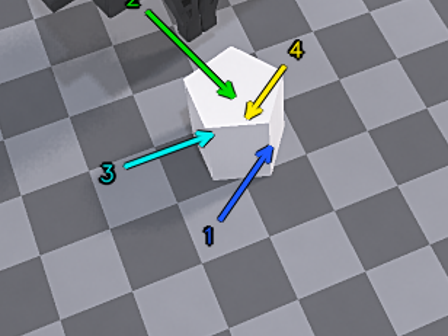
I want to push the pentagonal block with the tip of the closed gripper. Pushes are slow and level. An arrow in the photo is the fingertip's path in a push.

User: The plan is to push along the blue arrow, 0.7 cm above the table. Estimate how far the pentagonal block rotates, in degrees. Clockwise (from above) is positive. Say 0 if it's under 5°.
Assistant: -35
